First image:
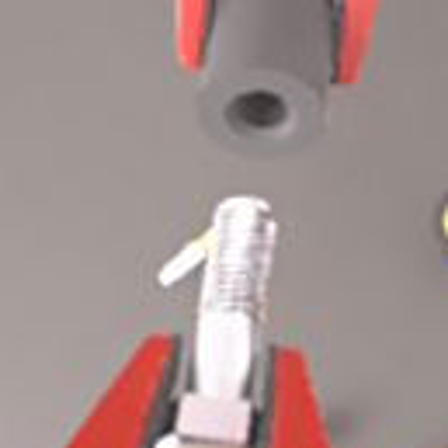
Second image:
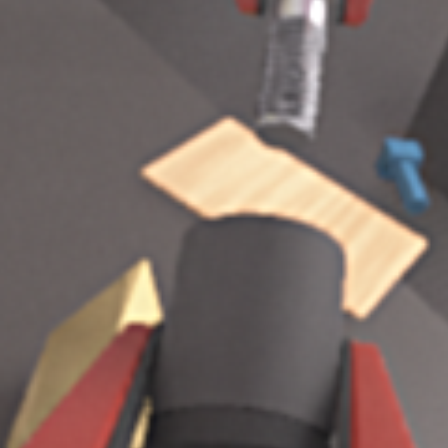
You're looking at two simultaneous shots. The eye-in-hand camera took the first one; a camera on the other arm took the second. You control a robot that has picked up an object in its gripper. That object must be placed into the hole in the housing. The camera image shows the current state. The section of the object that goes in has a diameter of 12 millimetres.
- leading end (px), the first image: (246, 215)
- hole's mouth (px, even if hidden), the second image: (264, 254)
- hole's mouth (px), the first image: (261, 116)
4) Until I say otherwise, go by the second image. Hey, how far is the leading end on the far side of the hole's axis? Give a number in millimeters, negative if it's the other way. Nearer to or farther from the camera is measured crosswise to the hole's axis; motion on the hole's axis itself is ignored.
1.7
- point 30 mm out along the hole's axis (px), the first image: (244, 226)
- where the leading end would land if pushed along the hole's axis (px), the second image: (265, 258)
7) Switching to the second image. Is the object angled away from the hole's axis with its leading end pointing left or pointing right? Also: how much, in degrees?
0°
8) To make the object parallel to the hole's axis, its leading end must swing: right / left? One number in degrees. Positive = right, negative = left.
0
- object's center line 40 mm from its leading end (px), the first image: (217, 400)
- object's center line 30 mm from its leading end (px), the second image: (299, 17)
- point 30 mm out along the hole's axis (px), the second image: (284, 114)
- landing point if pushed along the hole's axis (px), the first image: (260, 121)
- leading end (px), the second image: (282, 136)
